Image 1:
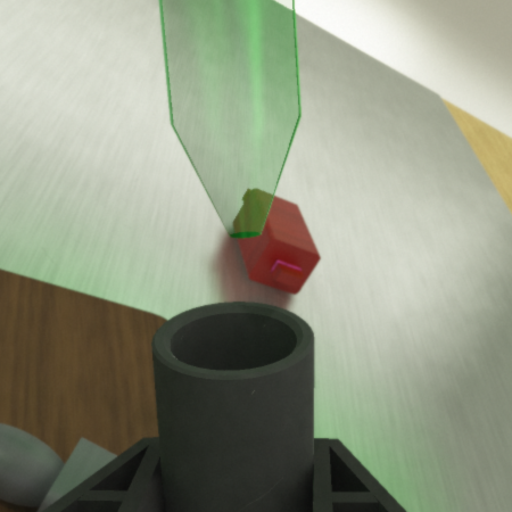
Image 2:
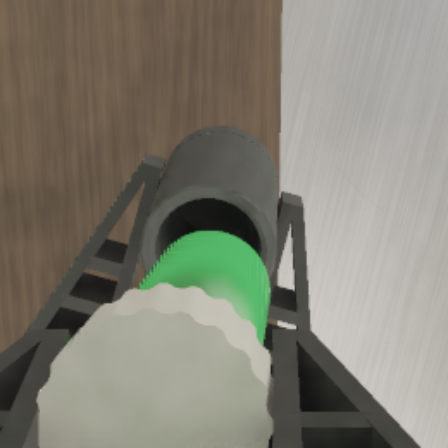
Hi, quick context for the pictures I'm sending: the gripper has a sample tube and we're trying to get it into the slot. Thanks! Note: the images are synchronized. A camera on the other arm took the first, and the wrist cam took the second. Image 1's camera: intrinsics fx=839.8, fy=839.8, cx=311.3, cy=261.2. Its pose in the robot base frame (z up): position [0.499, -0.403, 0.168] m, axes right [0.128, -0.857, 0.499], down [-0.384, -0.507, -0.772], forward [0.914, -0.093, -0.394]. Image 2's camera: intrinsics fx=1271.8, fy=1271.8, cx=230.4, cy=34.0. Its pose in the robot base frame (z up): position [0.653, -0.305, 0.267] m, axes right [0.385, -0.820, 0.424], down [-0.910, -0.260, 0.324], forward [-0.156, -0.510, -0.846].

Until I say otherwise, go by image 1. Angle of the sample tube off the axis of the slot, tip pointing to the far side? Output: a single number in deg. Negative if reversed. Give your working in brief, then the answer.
If it were straight, the sample tube would be seen about 69° from end-on
It's seen about 79° from end-on
Its back end leans 79 - 69 = 10° to the far side, so its tip points to the near side
=> -10
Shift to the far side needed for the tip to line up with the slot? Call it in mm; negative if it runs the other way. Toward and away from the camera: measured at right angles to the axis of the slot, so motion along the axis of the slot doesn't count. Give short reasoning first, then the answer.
Image 1: tip at (245, 234), slot at (233, 335)
Image 2: tip at (217, 272), slot at (207, 251)
Let g be the gap along the axis, d the offset away from image 1's camera, and s the offset to the right in image 1
s ≈ 1.8 mm
In image 1 it looks 12.3 mm out along the axis: 0.88 g + 0.47 d = 12.3
In image 2 it looks 2.7 mm out along the axis: 0.32 g - 0.95 d = 2.7
Solving: g = 13.1 mm, d = 1.6 mm
=> -1.6
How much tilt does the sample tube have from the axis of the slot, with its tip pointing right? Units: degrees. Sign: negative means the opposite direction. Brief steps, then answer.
Tip at (245, 234)
20 mm back along its center line: (232, 69)
If it were straight, that would be at (240, 71)
The difference has a component of 8.0 px left
At about 8.64 px/mm, that's 8.0 / 8.64 = 0.9 mm
Its back end leans asin(0.9 / 20) = 3° that way, so its tip points right
=> +3
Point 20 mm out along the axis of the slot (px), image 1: (228, 185)
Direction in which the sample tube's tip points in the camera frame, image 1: [0.06, 0.97, 0.23]
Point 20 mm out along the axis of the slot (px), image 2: (199, 298)
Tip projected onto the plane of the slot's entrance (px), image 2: (221, 243)
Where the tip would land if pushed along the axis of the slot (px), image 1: (247, 329)
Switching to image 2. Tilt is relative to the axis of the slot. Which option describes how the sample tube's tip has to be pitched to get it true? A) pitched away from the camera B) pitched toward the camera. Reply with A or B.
B
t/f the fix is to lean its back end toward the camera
false
